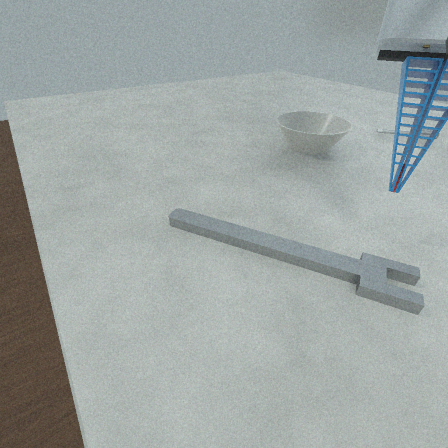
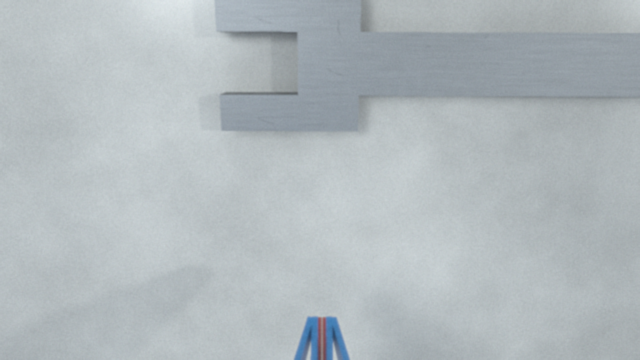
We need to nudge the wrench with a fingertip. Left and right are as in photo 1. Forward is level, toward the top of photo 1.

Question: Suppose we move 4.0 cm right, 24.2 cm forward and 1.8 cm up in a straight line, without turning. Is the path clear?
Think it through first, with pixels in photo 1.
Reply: Path of the gripper's tip: (393, 191) to (349, 106)
Height above the table: 5.6 cm to 7.5 cm
Nothing is in the way.
Answer: Yes.
